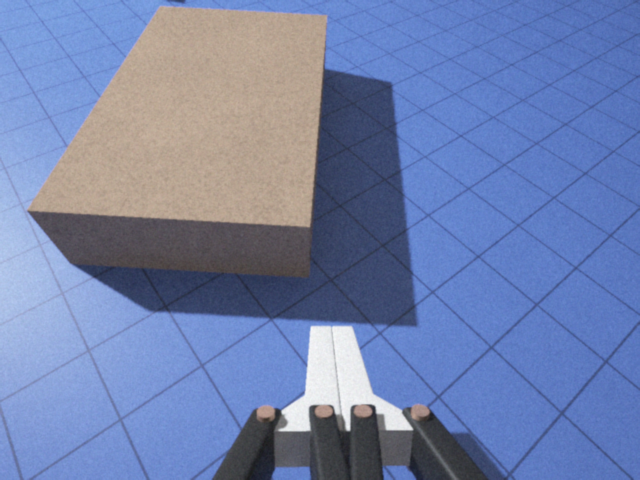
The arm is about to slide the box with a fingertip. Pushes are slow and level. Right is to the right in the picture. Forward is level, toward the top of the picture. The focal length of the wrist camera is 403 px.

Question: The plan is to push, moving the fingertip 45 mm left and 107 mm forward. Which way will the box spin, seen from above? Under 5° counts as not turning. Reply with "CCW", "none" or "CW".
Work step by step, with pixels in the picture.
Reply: The push goes from [331, 340] to [245, 151].
In the picture, it goes mostly up.
The center of mass is at [221, 117]. Projected to the push's height, it's at [217, 97].
The push's line passes through the center of mass.
Pushing up, through the center of mass, slides it with almost no turn.
Answer: none

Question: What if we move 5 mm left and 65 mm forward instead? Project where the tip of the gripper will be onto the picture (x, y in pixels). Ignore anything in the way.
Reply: [318, 211]

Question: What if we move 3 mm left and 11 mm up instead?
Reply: [325, 327]

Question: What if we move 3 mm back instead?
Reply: [331, 347]

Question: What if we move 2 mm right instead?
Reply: [337, 340]

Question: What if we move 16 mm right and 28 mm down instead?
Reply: [364, 366]

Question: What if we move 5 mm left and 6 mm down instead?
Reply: [318, 346]
